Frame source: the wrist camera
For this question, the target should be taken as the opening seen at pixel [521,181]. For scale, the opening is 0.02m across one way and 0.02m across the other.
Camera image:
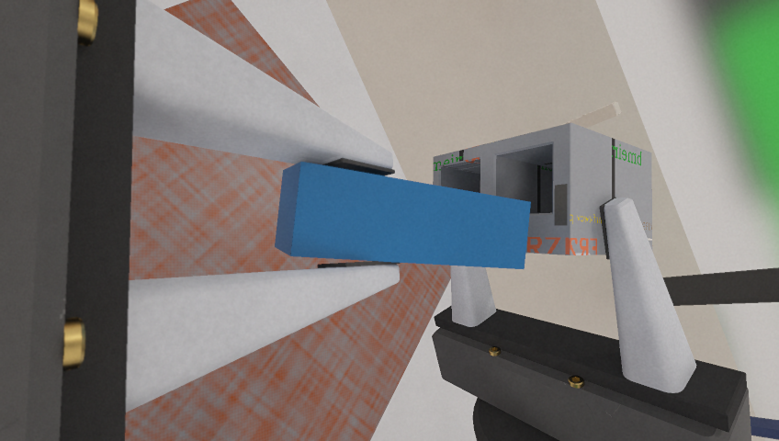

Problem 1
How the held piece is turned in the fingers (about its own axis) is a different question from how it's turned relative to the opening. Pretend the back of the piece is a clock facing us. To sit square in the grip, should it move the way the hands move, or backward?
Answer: It should move backward, 9.0°.

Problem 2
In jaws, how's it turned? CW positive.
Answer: +9.0°

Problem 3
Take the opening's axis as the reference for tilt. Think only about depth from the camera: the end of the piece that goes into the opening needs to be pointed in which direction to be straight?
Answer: Away from the camera

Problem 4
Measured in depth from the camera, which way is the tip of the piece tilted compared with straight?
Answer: Toward the camera

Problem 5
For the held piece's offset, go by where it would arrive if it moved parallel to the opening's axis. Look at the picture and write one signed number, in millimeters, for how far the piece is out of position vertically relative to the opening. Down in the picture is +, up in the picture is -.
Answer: +16.3 mm

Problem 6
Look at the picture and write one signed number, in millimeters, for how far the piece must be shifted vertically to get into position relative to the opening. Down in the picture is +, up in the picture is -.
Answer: -16.3 mm

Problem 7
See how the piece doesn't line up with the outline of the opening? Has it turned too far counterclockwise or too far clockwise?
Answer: clockwise

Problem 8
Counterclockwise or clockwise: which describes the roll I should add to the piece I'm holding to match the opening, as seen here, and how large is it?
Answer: Counterclockwise, 3.7°.

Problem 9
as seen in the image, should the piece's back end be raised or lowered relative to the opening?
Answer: it should be lowered.

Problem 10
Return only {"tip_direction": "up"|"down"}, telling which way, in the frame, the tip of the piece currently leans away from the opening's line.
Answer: {"tip_direction": "down"}
